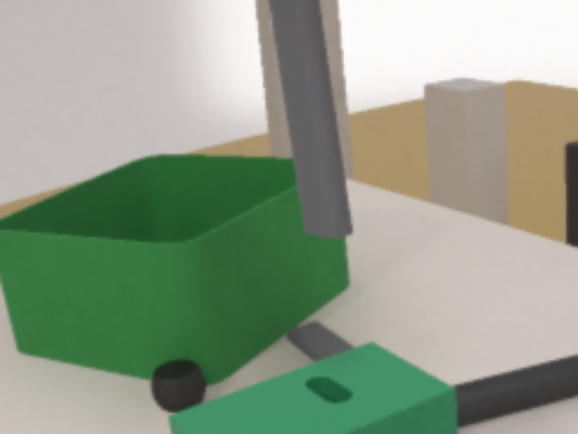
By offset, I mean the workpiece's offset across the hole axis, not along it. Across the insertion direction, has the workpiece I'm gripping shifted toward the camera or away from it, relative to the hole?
It has shifted away from the camera.
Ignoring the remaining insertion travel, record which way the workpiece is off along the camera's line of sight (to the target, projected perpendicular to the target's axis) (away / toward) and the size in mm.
Away, 5.0 mm
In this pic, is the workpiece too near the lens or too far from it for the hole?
Too far
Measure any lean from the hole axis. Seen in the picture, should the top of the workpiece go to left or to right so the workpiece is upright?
right
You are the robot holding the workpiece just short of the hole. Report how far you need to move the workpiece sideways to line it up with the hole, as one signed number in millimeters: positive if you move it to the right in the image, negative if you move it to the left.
-4.8 mm
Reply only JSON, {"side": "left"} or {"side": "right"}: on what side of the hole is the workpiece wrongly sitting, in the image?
{"side": "right"}
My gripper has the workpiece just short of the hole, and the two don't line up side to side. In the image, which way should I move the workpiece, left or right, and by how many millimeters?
Left, 4.8 mm
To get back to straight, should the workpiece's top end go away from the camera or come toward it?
Toward
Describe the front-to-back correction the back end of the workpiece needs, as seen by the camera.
Leaning toward the camera
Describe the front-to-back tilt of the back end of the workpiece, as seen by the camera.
Leaning away from the camera
